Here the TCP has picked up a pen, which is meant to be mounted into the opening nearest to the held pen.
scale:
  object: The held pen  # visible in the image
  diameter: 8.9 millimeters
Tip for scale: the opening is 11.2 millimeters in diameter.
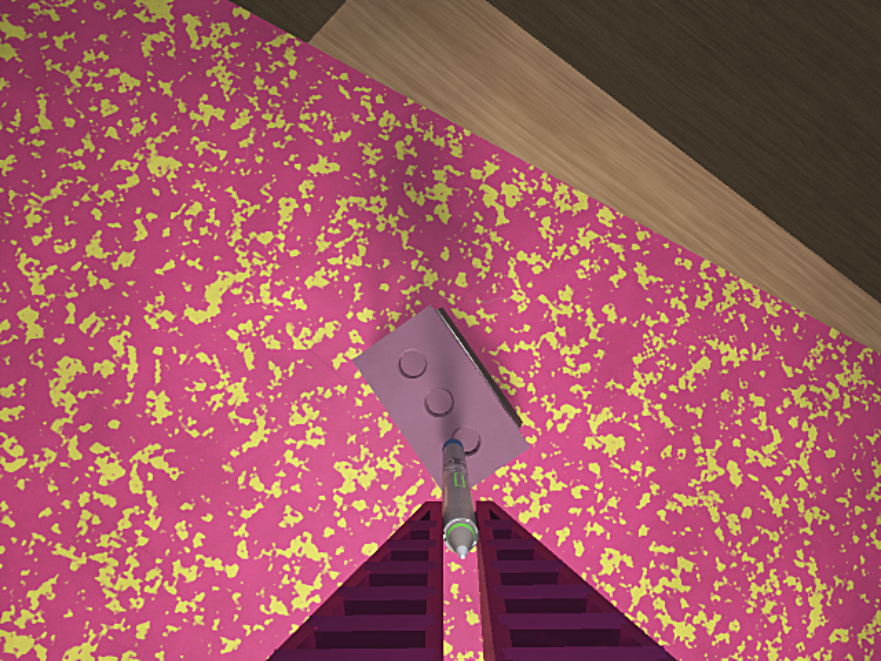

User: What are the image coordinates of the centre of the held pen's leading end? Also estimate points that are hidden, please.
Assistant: (453, 448)

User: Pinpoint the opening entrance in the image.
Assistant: (465, 441)

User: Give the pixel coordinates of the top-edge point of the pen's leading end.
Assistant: (453, 440)

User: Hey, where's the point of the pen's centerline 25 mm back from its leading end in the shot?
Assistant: (454, 463)

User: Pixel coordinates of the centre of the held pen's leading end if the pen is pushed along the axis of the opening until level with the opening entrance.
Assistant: (453, 447)

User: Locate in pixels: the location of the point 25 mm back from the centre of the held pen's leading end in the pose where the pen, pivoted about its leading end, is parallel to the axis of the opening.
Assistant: (451, 462)

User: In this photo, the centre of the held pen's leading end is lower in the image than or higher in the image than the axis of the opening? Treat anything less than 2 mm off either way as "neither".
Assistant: lower

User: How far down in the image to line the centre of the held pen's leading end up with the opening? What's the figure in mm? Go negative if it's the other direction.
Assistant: -3

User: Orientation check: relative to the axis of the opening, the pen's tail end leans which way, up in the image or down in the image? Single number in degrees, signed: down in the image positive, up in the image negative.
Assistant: +1

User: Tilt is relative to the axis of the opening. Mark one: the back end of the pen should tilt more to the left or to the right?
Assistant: left

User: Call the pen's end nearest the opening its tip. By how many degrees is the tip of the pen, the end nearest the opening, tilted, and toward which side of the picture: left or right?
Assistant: 3° to the left

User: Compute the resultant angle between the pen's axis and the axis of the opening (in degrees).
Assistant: 3
